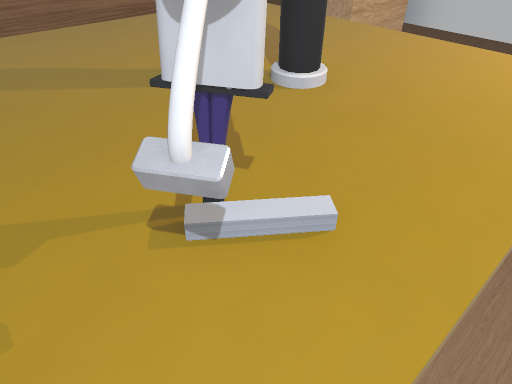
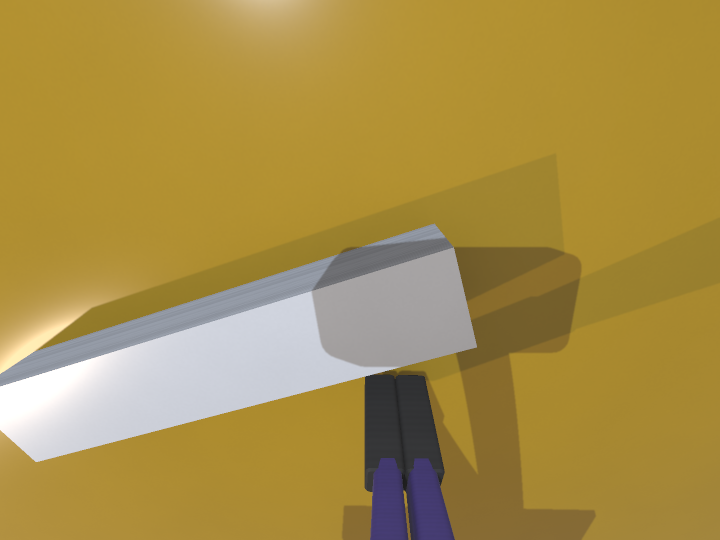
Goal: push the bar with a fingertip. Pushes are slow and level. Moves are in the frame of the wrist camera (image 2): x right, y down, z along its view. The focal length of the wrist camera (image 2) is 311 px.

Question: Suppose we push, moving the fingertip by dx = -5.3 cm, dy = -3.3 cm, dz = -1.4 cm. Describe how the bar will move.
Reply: It slides, and turns counterclockwise by about 30° (seen from above).

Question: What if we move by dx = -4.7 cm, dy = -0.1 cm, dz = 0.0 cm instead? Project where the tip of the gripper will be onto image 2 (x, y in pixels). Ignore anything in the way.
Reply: (239, 382)
